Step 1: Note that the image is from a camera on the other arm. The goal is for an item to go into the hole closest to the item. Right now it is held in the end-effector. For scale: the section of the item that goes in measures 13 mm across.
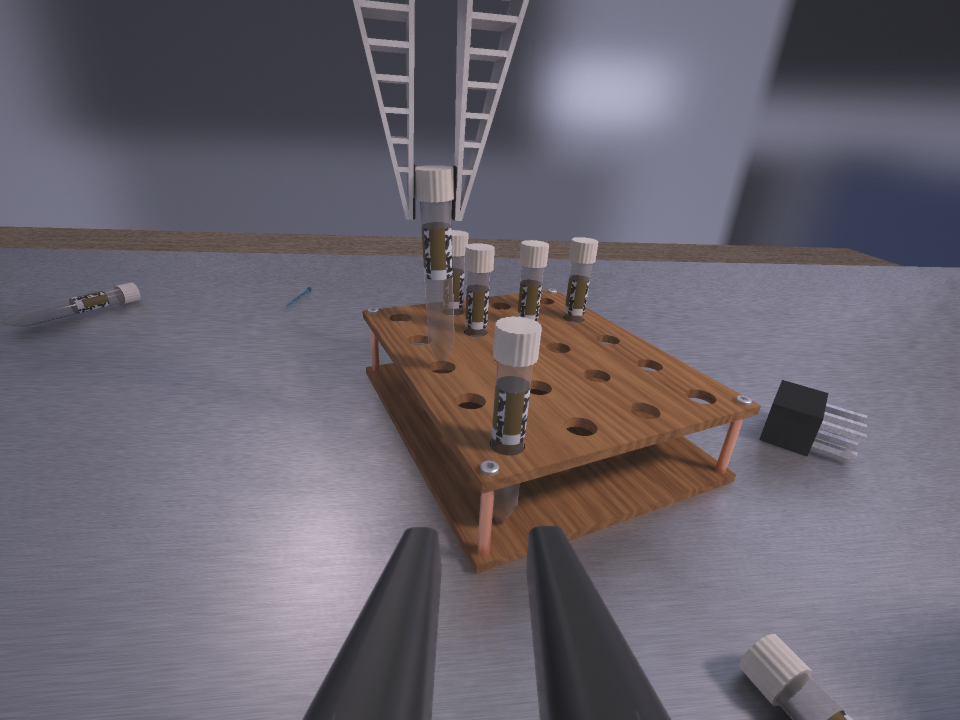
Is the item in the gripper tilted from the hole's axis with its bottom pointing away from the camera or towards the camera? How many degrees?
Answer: 2° away

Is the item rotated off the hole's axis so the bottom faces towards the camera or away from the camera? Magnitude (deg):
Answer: 2° away

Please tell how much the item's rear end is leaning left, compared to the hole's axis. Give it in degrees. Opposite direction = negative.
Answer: +3

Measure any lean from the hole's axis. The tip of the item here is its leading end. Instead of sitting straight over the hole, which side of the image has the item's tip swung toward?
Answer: Right

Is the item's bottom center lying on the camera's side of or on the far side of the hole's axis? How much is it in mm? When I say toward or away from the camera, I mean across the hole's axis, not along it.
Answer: 1.4 mm to the camera's side

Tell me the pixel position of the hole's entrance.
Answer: [442, 367]

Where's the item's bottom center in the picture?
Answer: [442, 361]

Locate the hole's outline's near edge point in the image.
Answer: [441, 373]

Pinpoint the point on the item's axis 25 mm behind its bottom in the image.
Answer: [440, 316]

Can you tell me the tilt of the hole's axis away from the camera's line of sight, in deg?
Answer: 63

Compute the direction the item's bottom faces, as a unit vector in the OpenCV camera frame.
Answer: [0.00, 0.88, 0.48]

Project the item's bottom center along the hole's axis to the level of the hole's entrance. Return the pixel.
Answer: [442, 368]
